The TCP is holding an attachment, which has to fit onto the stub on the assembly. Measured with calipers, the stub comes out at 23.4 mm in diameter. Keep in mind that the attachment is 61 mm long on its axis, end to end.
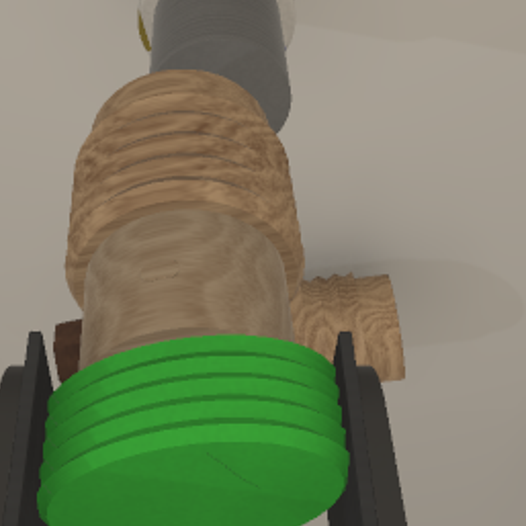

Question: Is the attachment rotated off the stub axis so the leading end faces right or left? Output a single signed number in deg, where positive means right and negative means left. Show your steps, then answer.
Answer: Leading end at (180, 143)
50 mm back along its center line: (190, 412)
If it were straight, that would be at (175, 405)
The difference has a component of 14.7 px right
At about 8.78 px/mm, that's 14.7 / 8.78 = 1.7 mm
Its back end leans asin(1.7 / 50) = 2° that way, so its leading end points left
=> -2
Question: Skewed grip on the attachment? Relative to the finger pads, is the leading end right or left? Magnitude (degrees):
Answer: left, 2 degrees
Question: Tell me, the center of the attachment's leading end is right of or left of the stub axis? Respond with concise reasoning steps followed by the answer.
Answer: Leading end at (180, 143), stub at (219, 102)
Gap along the axis ≈ 11.2 mm
Pushed straight on, it lands at (181, 102)
Its miss has a component of 38.1 px left
Scale that way ≈ 6.13 px/mm
Offset = 38.1 / 6.13 = 6.2 mm
=> left
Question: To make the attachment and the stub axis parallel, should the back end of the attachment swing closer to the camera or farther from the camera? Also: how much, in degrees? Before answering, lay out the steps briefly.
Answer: If it were straight, the attachment would be seen about 37° from end-on
It's seen about 38° from end-on
Its back end leans 38 - 37 = 1° farther from the camera, so its leading end points closer to the camera
=> closer, 1 degree
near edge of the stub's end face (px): (220, 39)
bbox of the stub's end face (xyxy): [148, 40, 291, 158]
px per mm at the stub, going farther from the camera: 5.1
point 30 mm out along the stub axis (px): (223, 223)
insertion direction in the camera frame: [0.00, -0.63, 0.78]
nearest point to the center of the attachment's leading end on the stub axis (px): (220, 142)
